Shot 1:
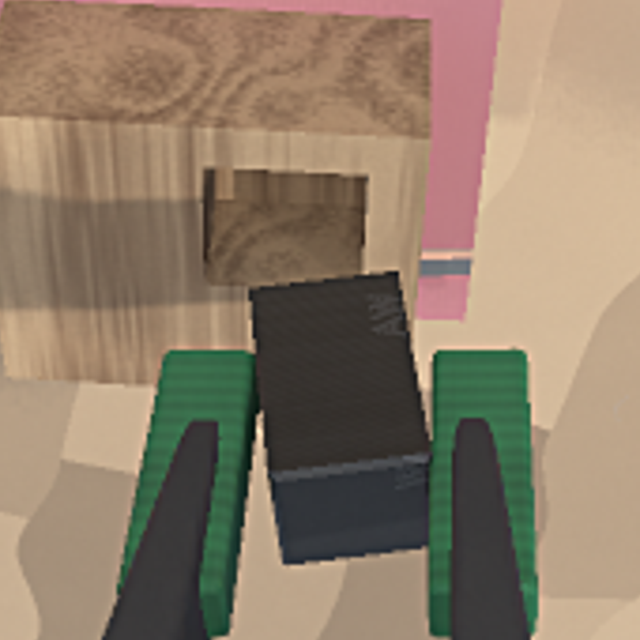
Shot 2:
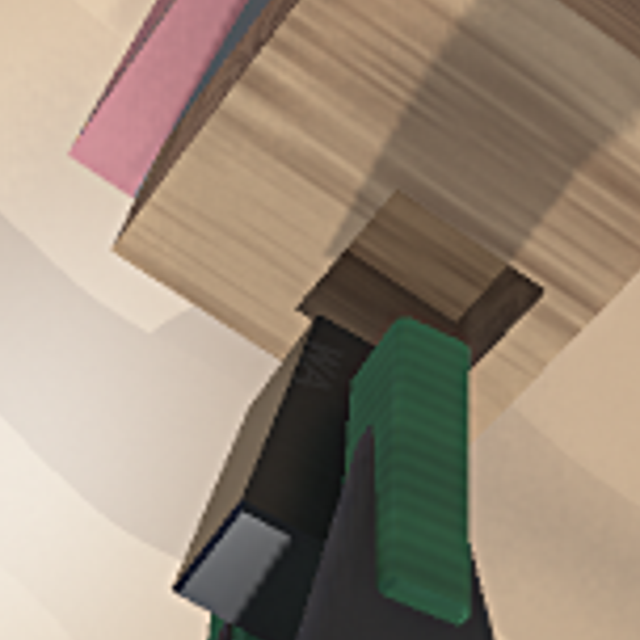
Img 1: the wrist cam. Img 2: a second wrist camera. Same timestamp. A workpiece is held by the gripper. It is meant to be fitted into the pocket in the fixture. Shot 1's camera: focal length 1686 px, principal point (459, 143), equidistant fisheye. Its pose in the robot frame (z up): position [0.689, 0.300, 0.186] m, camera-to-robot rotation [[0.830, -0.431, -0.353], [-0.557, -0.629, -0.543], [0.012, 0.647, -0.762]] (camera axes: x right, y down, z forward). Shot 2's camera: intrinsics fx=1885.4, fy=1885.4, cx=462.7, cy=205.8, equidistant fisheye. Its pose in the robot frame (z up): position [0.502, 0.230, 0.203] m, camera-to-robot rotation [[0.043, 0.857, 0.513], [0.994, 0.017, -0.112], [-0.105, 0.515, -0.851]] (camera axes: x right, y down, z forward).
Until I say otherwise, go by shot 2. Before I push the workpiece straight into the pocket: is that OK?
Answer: No. Swing the workpiece's back end 4° to the right and 7° toward the viewer, pivoting on its tip. Turn it 5° clockwise, as seen from its back end. Shift the workpiece 3.8 mm to the right and 4.2 mm toward the viewer. Then push it straight in.
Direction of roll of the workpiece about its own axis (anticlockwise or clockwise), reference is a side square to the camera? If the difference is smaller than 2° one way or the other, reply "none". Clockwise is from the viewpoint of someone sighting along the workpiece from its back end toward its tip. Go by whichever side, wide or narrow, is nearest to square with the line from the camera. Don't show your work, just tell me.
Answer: clockwise
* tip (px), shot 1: (327, 325)
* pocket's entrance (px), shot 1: (283, 232)
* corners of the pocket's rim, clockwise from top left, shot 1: (201, 166), (368, 175), (361, 293), (204, 284)
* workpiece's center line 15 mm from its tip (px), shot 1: (343, 436)
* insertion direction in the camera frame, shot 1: [-0.01, -0.65, 0.76]
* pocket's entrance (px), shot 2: (419, 299)
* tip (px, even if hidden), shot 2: (355, 397)
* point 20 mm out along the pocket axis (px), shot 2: (391, 425)
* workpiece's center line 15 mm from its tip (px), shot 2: (312, 512)
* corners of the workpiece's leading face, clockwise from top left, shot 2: (322, 316), (455, 391), (385, 474), (258, 403)
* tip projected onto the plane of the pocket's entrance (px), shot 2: (373, 325)
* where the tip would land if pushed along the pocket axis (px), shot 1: (332, 246)
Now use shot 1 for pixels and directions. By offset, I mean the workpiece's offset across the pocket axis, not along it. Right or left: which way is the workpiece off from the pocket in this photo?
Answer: It's off to the right.
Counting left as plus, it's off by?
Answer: -5.5 mm
